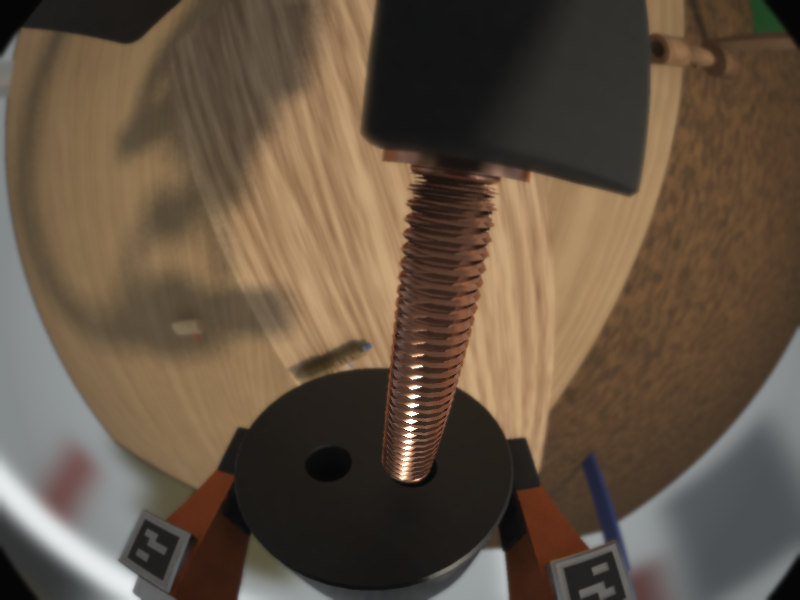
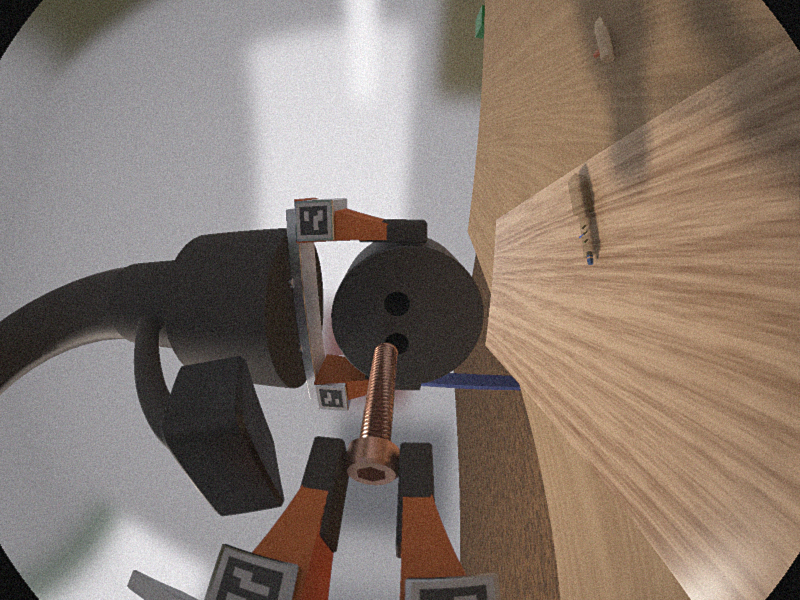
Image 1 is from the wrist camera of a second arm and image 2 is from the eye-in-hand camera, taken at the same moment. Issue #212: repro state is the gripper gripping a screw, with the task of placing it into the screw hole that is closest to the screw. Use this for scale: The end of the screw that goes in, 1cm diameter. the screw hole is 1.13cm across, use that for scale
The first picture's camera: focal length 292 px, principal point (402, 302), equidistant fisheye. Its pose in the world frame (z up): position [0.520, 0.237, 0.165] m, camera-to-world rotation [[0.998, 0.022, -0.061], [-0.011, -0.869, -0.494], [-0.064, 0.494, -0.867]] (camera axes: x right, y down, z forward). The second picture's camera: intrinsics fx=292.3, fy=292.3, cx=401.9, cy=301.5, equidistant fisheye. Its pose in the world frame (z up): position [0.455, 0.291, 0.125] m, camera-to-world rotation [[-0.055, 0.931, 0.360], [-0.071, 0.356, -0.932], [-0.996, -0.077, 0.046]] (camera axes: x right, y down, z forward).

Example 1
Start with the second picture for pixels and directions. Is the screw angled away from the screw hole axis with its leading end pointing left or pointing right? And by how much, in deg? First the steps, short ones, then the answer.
Leading end at (386, 351)
50 mm back along its center line: (374, 449)
If it were straight, that would be at (383, 440)
The difference has a component of 10.2 px left
At about 3.45 px/mm, that's 10.2 / 3.45 = 3.0 mm
Its rear end leans asin(3.0 / 50) = 3° that way, so its leading end points right
Answer: 3° right
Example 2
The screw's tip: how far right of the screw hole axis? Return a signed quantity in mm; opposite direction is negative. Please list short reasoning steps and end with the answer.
Leading end at (386, 351), screw hole at (396, 344)
Gap along the axis ≈ 8.8 mm
Pushed straight in, it lands at (386, 341)
Its miss has a component of 10.5 px left
Scale that way ≈ 2.21 px/mm
Offset = 10.5 / 2.21 = 4.8 mm
Answer: -4.8
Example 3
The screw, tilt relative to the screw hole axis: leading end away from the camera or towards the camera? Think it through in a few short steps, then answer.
Leading end at (386, 351)
50 mm back along its center line: (374, 449)
If it were straight, that would be at (383, 440)
The difference has a component of 10.7 px away from the camera
At about 2.17 px/mm, that's 10.7 / 2.17 = 4.9 mm
Its rear end leans asin(4.9 / 50) = 6° that way, so its leading end points towards the camera
Answer: Towards
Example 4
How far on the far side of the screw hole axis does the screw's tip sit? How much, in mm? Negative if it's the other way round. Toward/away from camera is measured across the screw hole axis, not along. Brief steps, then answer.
The second picture: leading end at (386, 351), screw hole at (396, 344)
The first picture: leading end at (406, 462), screw hole at (412, 467)
Let g be the gap along the axis, d the offset away from the second picture's camera, and s the offset to the right in the second picture
s ≈ -4.8 mm
In the second picture it looks 3.1 mm out along the axis: 0.49 g + 0.87 d + 0.03 s = 3.1
In the first picture it looks -1.2 mm across the axis (right is positive): 1.0 d - 0.03 s = -1.2
Solving: g = 9.0 mm, d = -1.3 mm
Answer: -1.3
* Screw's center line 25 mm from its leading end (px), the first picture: (425, 367)
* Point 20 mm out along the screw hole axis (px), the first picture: (414, 406)
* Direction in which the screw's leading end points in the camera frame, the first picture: [-0.09, 0.89, 0.46]
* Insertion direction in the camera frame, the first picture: [0.00, 0.92, 0.40]
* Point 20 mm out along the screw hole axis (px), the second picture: (397, 368)
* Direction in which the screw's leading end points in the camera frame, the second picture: [0.03, -0.45, 0.89]
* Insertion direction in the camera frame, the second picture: [-0.03, -0.36, 0.93]
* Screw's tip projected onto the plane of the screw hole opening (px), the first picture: (406, 484)
